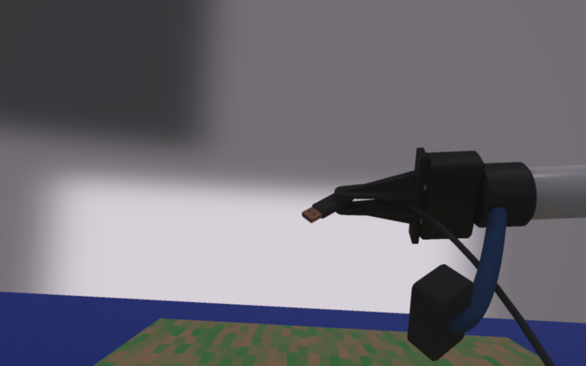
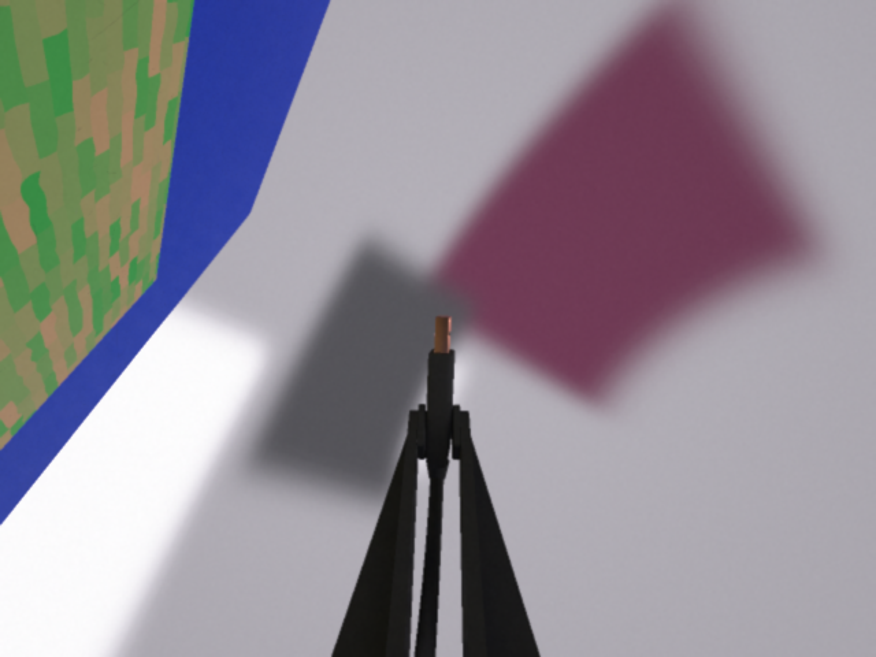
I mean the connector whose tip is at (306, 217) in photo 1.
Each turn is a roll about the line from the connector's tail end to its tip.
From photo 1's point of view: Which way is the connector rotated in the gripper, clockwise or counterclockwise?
Clockwise
